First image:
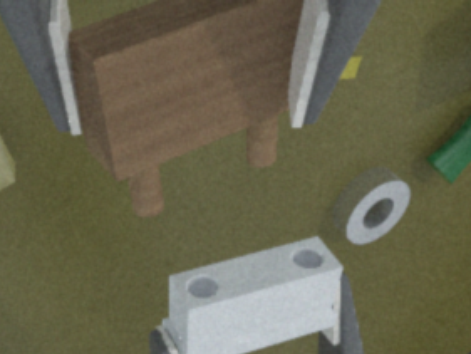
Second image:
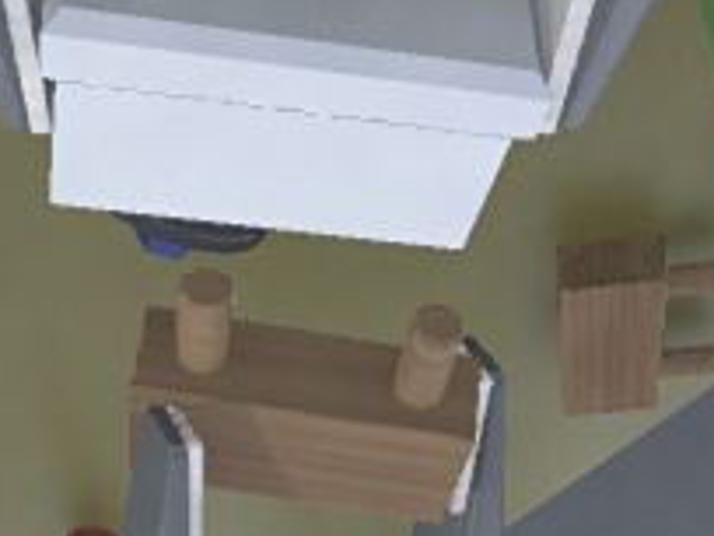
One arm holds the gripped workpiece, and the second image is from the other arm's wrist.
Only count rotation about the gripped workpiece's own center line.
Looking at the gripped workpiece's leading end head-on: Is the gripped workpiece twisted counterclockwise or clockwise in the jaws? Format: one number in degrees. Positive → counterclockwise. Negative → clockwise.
-28
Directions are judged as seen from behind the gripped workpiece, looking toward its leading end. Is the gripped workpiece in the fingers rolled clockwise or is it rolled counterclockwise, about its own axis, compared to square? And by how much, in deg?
Counterclockwise, 28°
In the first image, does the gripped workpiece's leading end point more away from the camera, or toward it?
Away
